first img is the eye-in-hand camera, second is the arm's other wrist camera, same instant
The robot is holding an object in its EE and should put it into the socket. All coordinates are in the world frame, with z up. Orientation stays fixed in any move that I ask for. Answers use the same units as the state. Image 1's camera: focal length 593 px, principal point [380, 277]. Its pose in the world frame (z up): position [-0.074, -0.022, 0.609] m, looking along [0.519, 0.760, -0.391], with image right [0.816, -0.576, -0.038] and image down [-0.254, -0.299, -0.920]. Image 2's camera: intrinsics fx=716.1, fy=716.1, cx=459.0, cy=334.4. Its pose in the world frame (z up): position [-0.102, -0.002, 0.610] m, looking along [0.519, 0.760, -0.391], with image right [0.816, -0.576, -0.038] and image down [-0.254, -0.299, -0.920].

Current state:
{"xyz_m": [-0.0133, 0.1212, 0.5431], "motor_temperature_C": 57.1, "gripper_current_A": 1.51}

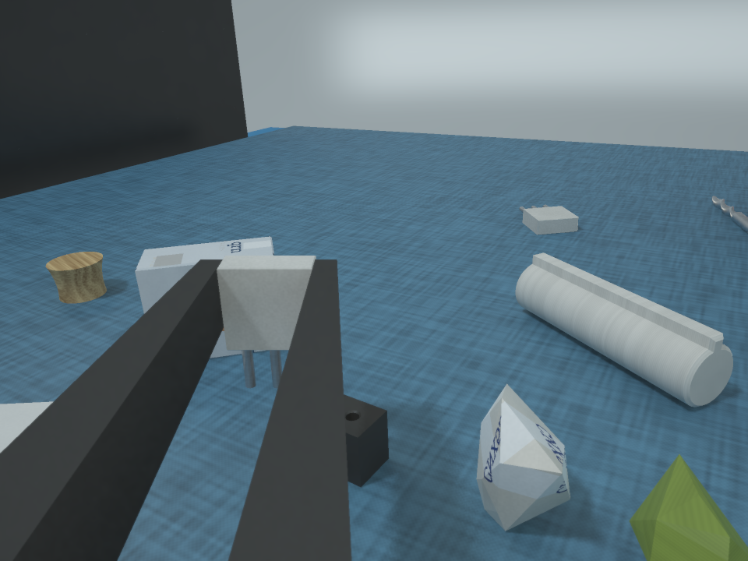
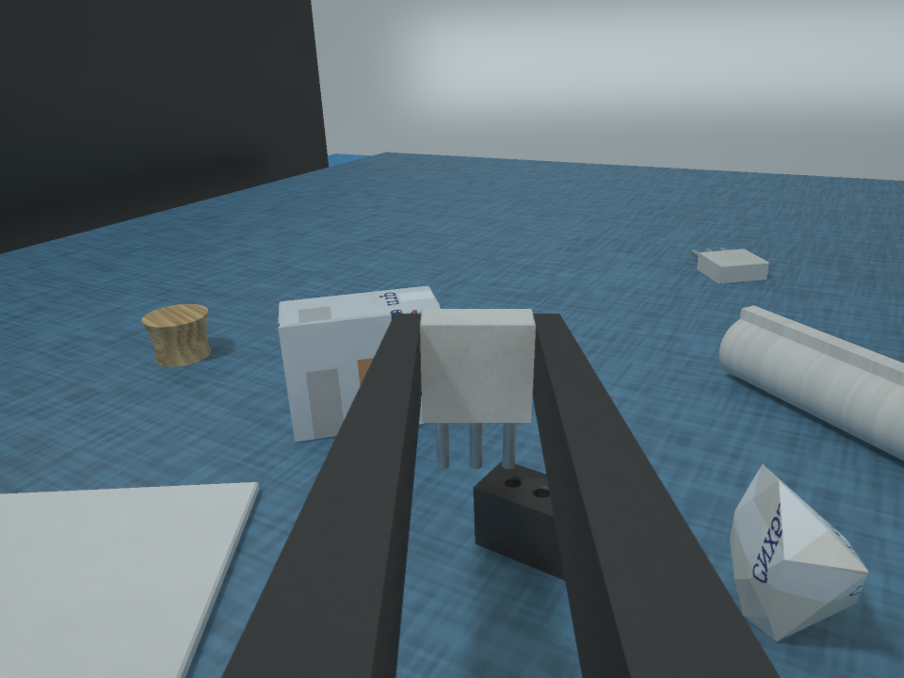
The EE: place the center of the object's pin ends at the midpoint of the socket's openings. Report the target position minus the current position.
[0.0094, -0.0137, -0.0042]
